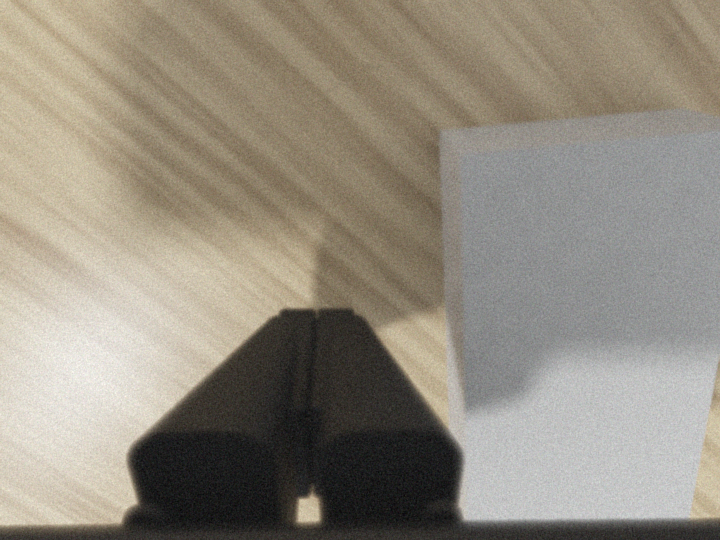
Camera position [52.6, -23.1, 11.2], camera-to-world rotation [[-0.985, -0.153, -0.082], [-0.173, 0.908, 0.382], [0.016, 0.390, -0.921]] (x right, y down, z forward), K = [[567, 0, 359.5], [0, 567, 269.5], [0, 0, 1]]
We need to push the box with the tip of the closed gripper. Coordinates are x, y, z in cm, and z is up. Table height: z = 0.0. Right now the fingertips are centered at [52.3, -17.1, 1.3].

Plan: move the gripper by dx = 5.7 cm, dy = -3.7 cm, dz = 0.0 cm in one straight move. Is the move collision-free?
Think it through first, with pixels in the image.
Path of the gripper's tip: [318, 349] to [15, 114]
Height above the table: 1.3 cm to 1.3 cm
Nothing is in the way.
Answer: Yes.

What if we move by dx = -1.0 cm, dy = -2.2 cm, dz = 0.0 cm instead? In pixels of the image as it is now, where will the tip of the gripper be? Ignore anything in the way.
[389, 260]
